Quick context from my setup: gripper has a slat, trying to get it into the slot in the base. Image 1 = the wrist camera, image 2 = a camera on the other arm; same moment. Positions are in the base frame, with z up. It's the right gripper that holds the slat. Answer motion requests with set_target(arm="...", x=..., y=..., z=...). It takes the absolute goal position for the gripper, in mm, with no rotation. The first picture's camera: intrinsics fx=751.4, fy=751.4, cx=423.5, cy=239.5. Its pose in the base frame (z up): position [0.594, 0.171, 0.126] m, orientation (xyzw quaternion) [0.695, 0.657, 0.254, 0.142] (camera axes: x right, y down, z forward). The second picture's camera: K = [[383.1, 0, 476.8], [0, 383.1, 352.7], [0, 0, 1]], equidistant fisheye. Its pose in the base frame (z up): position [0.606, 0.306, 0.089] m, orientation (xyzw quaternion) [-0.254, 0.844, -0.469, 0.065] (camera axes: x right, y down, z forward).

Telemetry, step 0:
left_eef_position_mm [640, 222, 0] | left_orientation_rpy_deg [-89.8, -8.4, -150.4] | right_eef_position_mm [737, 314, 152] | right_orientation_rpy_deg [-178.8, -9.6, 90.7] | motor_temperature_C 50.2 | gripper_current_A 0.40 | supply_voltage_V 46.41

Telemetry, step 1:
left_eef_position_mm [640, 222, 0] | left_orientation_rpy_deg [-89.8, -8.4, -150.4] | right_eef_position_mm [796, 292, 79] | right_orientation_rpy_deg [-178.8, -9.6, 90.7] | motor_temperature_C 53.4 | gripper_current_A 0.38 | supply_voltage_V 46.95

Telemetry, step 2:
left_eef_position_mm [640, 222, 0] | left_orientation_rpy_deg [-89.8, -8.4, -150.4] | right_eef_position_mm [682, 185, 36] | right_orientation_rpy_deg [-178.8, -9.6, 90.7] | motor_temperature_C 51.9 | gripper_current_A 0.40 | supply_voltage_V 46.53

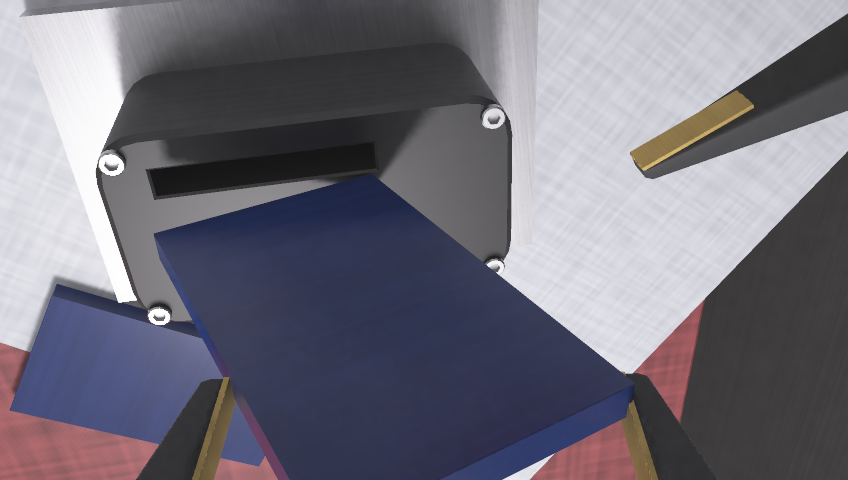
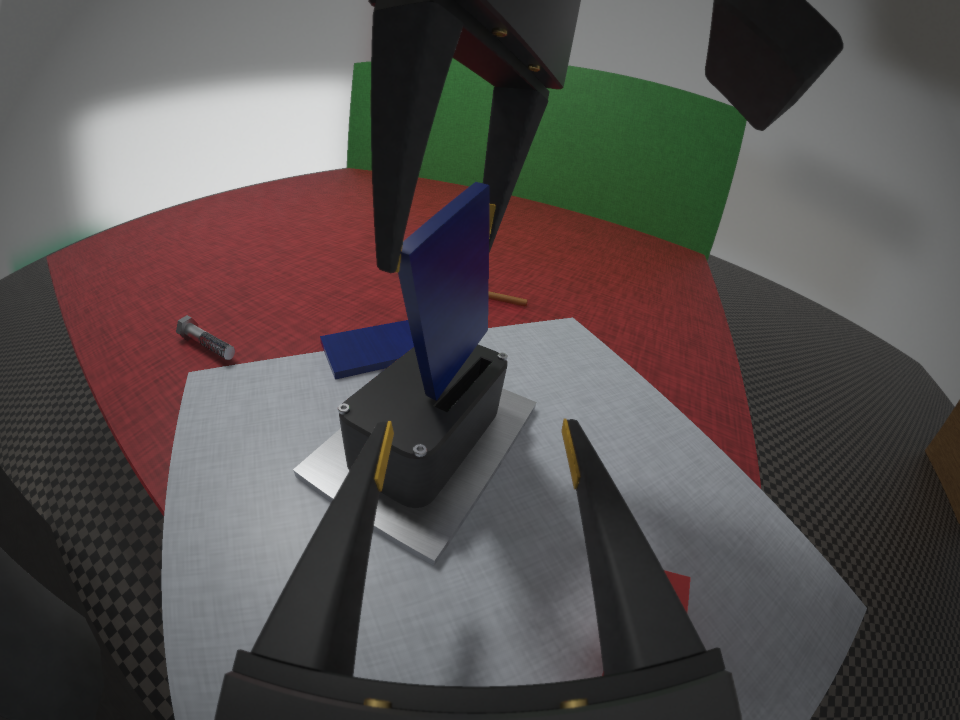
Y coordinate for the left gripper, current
222 mm
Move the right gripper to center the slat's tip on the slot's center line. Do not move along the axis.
set_target(arm="right", x=676, y=184, z=36)
